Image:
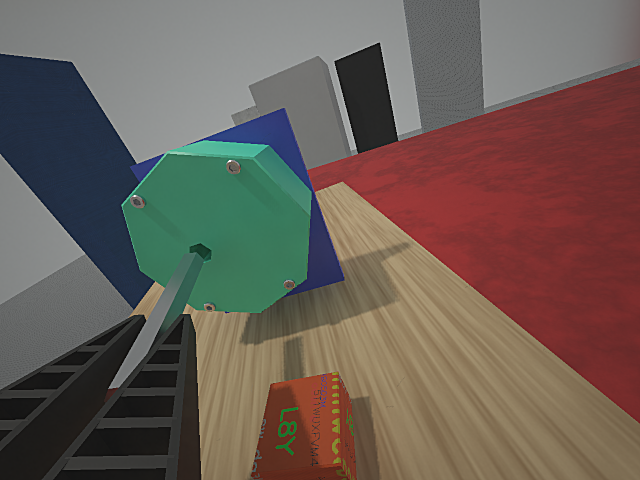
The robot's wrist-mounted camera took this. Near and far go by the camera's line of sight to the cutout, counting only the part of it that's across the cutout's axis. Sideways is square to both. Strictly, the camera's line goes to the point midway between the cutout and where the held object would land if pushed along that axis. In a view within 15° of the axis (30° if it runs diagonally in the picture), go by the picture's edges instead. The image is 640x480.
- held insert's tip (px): (192, 261)
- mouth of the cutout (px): (200, 253)
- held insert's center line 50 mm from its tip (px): (156, 335)
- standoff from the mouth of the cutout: 7.6 mm
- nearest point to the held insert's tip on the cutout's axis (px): (194, 260)
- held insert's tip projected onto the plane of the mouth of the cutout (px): (198, 254)
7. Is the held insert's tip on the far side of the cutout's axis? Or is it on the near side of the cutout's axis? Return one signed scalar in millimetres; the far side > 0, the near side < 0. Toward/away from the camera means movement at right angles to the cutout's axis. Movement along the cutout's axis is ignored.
+0.9
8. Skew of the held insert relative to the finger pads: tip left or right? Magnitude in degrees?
left, 9°
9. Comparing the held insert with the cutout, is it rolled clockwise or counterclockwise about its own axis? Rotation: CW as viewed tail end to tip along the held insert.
clockwise
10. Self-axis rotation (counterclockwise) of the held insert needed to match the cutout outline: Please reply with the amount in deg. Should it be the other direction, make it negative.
+18
